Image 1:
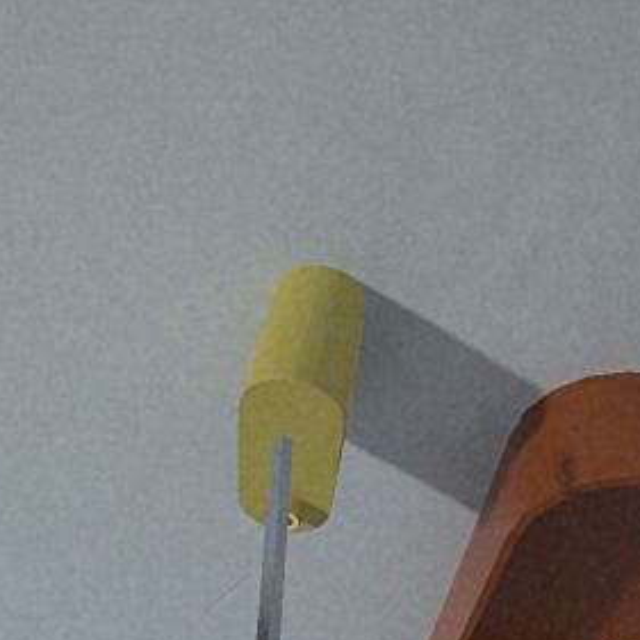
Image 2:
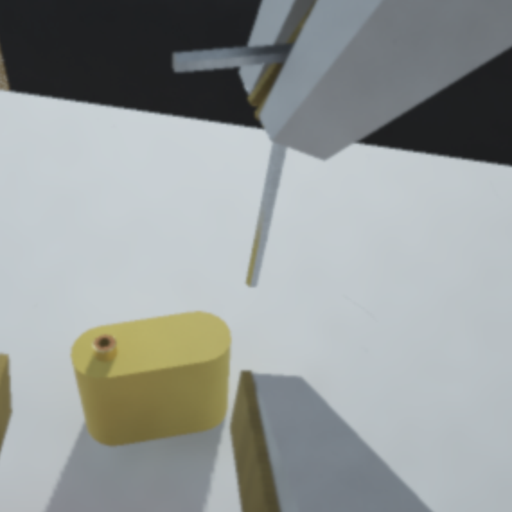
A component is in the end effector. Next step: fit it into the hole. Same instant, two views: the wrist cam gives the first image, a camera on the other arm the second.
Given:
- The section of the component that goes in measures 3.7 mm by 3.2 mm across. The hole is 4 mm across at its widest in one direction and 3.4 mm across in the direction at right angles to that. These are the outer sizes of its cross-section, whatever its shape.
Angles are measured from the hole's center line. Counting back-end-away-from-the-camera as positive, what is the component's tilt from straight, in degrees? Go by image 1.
-3 degrees
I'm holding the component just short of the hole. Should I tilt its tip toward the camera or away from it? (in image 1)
Toward the camera.
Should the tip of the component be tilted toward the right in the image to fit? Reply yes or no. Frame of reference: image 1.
yes
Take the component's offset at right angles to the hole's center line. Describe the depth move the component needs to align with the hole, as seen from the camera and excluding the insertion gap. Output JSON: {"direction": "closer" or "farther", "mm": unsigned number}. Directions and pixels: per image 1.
{"direction": "farther", "mm": 41.1}
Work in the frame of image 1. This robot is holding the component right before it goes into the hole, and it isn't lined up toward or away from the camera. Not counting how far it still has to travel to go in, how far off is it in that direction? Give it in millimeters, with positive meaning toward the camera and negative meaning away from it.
+41.1 mm
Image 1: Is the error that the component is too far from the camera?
No
